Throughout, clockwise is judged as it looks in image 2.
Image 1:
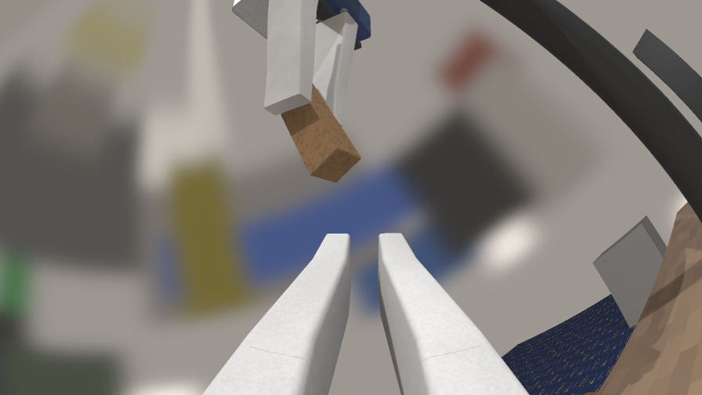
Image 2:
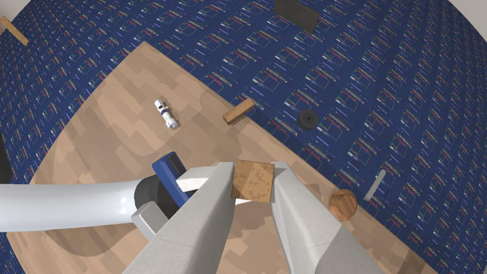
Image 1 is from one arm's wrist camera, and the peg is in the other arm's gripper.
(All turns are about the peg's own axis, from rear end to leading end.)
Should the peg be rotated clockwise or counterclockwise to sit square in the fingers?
counterclockwise

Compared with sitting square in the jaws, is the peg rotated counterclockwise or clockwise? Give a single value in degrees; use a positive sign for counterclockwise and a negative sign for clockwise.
-7.8
